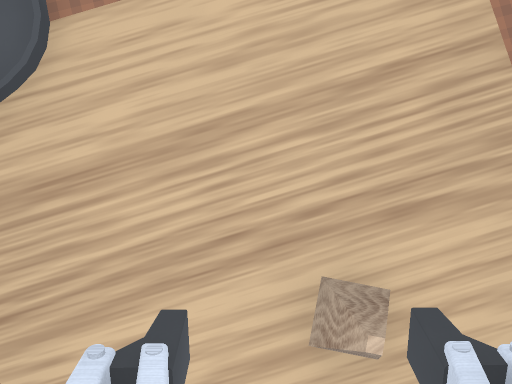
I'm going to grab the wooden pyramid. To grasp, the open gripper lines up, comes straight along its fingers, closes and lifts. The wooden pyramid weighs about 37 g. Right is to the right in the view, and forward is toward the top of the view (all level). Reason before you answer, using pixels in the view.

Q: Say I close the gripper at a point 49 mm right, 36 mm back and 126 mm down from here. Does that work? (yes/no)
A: Open fingertips: [306, 348] and [429, 347]
Their height above the table: 45 mm
Way in: clear.
The fingers overlap it by 20 mm from their tips.
Width at the pads: 23 mm
Once gripped, the pads press on it about 20° from head-on.
Weight: about 37 g
Center of mass: [356, 324]
The pads can hold that.
Answer: yes
